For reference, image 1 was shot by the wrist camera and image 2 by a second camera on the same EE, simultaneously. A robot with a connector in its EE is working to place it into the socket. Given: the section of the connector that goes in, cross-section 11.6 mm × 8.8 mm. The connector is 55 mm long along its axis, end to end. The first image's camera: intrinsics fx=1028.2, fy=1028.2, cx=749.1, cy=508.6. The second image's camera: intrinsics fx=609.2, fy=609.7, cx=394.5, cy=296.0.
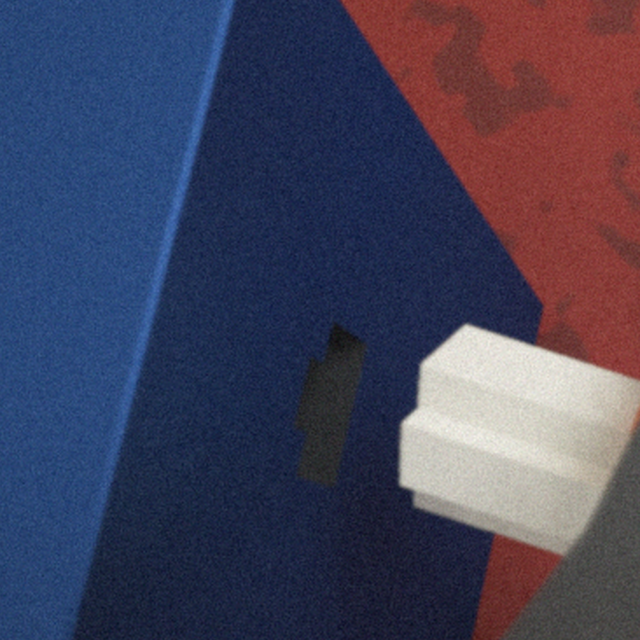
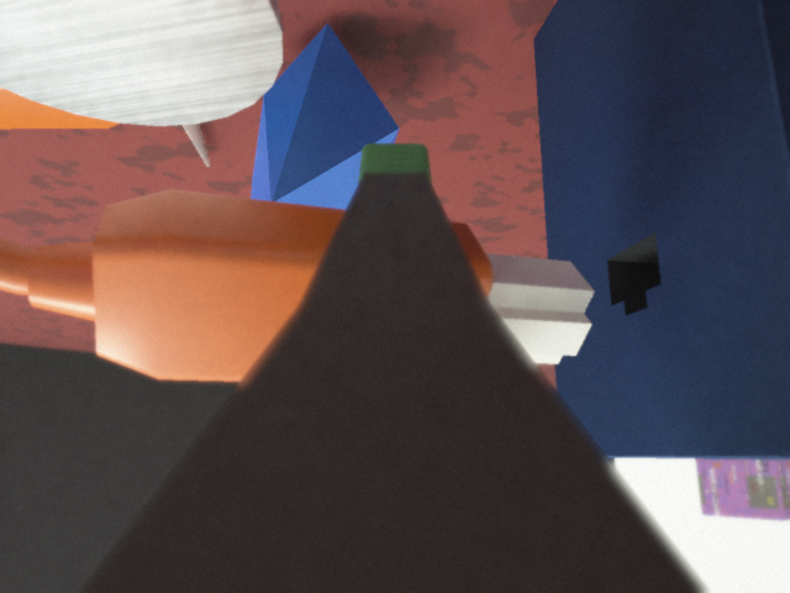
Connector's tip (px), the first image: (436, 415)
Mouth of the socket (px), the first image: (333, 407)
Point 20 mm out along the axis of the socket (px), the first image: (588, 455)
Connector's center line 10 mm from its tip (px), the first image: (569, 458)
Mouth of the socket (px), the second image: (632, 271)
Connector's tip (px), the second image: (566, 313)
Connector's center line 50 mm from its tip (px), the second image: (152, 284)
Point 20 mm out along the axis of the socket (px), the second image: (490, 262)
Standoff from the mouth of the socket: 10.0 mm
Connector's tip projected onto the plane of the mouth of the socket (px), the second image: (636, 316)
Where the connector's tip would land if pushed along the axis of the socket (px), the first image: (298, 389)

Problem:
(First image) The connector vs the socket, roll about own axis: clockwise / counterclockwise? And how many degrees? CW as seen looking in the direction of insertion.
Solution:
Counterclockwise, 41 degrees

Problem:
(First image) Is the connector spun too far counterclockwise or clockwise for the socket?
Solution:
Counterclockwise

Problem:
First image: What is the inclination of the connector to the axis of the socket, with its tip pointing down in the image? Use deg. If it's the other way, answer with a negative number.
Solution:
-7

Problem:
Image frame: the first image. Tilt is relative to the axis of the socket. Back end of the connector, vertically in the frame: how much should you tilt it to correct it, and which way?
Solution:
7°, up

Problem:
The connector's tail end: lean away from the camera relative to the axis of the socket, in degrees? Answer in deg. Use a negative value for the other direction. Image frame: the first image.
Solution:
-2

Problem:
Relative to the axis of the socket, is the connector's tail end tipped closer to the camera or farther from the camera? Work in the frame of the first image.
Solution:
Closer

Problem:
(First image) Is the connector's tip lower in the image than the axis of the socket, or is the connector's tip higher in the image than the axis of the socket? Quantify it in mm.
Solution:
Higher, 0.8 mm

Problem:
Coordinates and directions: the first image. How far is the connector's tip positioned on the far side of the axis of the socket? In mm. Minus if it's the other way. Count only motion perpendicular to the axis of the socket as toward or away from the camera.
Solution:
-6.2

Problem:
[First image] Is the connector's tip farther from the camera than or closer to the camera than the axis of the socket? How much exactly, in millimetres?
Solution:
Closer, 6.2 mm

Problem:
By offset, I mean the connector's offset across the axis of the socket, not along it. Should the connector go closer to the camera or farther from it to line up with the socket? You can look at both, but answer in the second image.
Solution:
Farther

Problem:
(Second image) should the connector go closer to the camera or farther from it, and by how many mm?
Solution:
farther from the camera, 1.7 mm

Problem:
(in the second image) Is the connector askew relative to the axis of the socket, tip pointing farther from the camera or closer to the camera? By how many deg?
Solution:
Farther, 7 degrees

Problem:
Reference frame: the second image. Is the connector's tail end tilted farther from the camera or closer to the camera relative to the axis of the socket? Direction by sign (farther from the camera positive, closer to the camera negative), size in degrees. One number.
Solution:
-7
